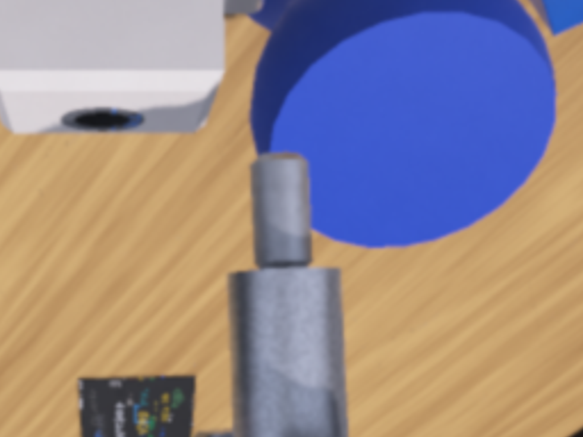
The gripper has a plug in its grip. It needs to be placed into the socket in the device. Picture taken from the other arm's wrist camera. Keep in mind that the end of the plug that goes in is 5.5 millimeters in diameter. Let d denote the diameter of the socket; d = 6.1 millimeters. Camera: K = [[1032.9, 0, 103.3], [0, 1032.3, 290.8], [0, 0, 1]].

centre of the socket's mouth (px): (102, 119)
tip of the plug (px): (278, 155)
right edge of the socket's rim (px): (131, 119)
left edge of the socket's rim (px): (74, 120)
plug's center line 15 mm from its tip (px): (285, 313)
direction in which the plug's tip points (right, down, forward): [-0.04, -1.00, 0.03]
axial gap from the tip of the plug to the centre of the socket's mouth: 6.7 mm
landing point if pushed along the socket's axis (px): (277, 86)
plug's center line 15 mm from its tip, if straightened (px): (281, 312)
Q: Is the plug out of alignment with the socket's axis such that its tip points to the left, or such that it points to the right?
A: left
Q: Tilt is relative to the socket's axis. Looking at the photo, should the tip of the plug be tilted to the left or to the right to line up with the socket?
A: To the right.
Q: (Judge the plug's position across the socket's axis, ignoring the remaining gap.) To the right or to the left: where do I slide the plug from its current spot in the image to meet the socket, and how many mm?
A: To the left, 17.6 mm
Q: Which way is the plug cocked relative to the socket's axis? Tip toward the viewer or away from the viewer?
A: toward
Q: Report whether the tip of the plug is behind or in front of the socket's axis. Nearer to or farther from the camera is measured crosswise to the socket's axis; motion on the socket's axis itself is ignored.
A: in front
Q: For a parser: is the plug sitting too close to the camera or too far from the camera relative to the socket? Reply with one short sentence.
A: It is too close to the camera.
